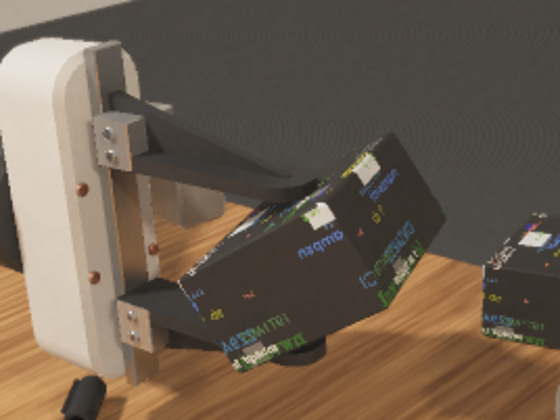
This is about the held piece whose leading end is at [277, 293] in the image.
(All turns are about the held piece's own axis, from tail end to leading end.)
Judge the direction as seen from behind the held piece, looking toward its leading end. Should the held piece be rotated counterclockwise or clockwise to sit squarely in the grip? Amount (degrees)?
31° counterclockwise

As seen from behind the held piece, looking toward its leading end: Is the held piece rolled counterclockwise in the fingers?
no

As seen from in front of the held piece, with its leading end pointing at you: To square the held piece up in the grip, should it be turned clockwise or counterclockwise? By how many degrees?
31° clockwise
